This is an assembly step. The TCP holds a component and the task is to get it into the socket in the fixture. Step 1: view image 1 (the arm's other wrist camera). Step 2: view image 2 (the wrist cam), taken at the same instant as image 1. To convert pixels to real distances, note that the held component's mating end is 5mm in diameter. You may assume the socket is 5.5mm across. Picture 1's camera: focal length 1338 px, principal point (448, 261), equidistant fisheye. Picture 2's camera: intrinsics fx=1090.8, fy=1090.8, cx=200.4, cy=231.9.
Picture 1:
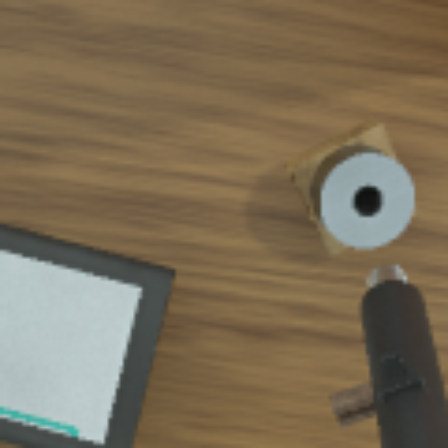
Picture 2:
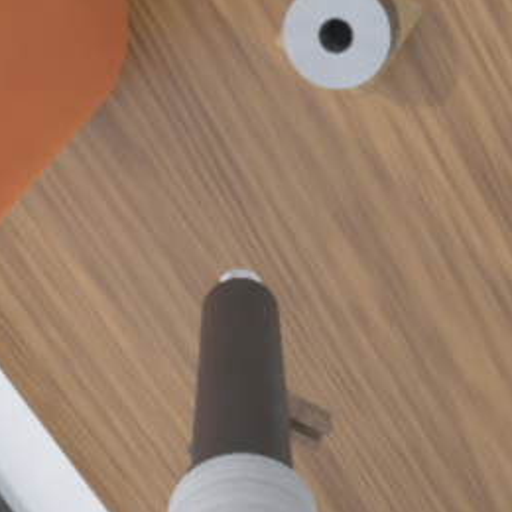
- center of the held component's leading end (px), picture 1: (387, 279)
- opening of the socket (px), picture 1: (367, 201)
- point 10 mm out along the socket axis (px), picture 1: (382, 214)
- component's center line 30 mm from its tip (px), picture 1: (414, 418)
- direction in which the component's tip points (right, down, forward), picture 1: [-0.14, -0.51, 0.85]
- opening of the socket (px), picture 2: (335, 35)
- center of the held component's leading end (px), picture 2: (240, 288)
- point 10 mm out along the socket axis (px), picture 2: (321, 48)
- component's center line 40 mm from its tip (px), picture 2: (241, 486)
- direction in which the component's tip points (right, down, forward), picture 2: [0.03, -0.34, 0.94]
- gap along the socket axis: 67.5 mm
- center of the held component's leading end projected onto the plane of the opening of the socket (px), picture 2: (358, 127)
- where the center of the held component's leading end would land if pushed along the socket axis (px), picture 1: (288, 174)

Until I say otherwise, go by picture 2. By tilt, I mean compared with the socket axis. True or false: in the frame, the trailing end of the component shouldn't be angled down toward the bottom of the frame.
False

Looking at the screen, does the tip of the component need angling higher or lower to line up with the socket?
Higher

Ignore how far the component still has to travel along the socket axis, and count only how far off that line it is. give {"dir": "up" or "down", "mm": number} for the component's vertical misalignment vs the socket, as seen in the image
{"dir": "down", "mm": 15.0}

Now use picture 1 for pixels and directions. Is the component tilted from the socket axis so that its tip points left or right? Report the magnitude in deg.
right, 9°

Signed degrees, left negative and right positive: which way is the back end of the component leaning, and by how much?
-9°

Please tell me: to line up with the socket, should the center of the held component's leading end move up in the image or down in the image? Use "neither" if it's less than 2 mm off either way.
down
